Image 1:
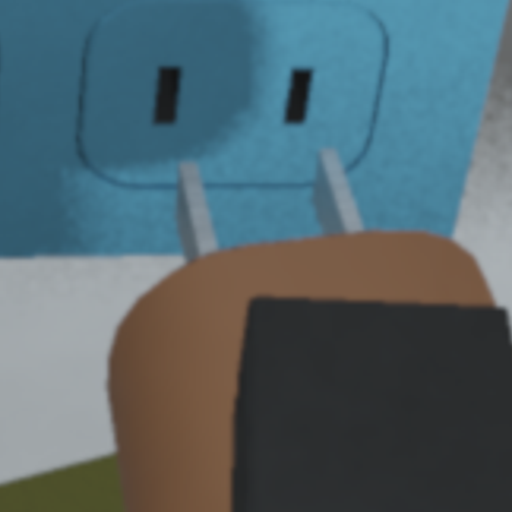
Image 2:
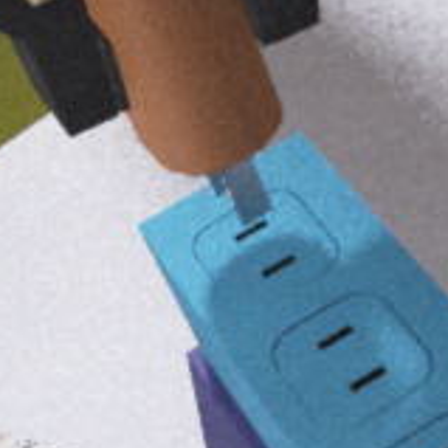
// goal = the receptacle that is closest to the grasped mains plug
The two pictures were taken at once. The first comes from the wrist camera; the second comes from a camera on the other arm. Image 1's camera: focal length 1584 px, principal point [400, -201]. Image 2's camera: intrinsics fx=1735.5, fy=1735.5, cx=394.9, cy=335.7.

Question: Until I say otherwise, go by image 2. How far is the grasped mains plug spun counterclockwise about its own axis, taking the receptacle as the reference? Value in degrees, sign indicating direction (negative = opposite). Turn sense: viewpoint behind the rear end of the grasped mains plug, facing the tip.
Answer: 1.8
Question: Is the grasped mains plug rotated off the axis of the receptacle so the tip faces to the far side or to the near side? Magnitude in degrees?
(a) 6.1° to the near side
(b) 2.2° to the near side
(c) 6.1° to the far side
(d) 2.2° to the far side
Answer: a
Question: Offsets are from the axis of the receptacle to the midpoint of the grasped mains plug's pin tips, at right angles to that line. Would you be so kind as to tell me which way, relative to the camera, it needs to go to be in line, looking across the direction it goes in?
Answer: Toward the camera
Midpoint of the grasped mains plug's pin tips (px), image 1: [254, 178]
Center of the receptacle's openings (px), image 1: [233, 96]
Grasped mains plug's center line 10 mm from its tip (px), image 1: [277, 262]
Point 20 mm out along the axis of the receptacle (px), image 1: [255, 247]
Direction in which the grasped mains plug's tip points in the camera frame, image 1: [-0.28, -0.52, 0.81]
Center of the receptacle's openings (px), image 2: [264, 248]
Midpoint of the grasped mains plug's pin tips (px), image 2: [243, 203]
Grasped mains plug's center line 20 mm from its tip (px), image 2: [206, 116]
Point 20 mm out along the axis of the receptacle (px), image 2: [230, 172]
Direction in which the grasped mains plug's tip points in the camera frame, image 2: [0.28, 0.72, 0.63]
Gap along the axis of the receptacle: 11 mm
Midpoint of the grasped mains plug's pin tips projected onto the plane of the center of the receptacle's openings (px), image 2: [263, 245]
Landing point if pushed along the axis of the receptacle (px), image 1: [242, 97]
